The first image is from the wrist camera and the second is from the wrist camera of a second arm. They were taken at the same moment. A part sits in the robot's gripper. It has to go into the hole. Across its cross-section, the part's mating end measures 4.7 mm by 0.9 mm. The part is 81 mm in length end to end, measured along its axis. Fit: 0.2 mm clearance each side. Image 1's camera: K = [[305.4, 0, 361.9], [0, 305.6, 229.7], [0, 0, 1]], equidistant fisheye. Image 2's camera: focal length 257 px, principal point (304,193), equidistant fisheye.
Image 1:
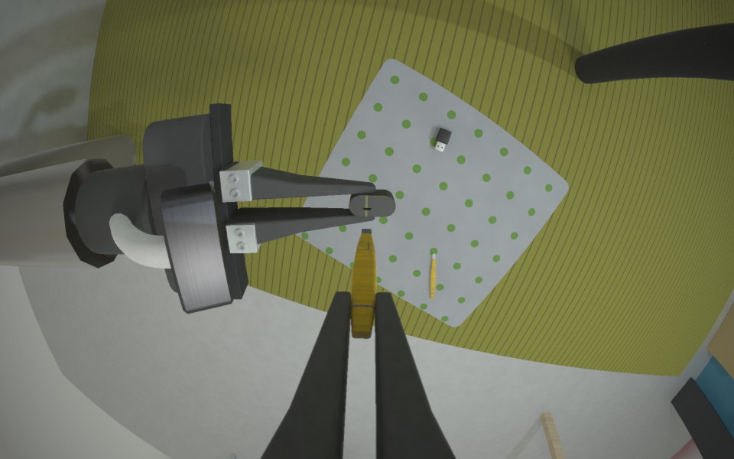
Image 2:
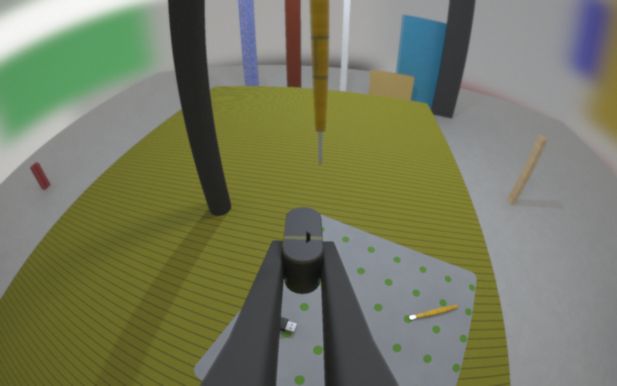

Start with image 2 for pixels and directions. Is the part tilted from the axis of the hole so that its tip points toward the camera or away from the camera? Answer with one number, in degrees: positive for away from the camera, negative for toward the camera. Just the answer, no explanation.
1
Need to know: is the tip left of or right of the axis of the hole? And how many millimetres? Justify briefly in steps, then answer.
Tip at (320,162), hole at (308,237)
Gap along the axis ≈ 25.5 mm
Pushed straight in, it lands at (315,237)
Its miss has a component of 7.5 px right
Scale that way ≈ 3.23 px/mm
Offset = 7.5 / 3.23 = 2.3 mm
Answer: right, 2.3 mm
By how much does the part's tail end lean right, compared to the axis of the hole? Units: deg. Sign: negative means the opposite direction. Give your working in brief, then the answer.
Tip at (320,162)
30 mm back along its center line: (319,40)
If it were straight, that would be at (325,40)
The difference has a component of 5.5 px left
At about 4.63 px/mm, that's 5.5 / 4.63 = 1.2 mm
Its tail end leans asin(1.2 / 30) = 2° that way, so its tip points right
Answer: -2
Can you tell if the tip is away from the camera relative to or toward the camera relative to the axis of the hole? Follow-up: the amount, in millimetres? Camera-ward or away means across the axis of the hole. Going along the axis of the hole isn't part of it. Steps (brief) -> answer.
Image 2: tip at (320,162), hole at (308,237)
Image 1: tip at (366,229), hole at (367,209)
Let g be the gap along the axis, d the offset away from image 2's camera, and s the offset to the right in image 2
s ≈ 2.3 mm
In image 2 it looks 18.8 mm out along the axis: 0.74 g + 0.67 d - 0.01 s = 18.8
In image 1 it looks -0.2 mm across the axis (right is positive): 1.0 d - 0.07 s = -0.2
Solving: g = 25.5 mm, d = 0.0 mm
Answer: 0.0 mm
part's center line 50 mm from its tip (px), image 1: (364,277)
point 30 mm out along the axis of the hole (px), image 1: (367,228)
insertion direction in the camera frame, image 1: [0.01, -0.36, 0.93]
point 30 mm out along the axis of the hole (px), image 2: (311,145)
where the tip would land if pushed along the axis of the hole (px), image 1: (366,213)
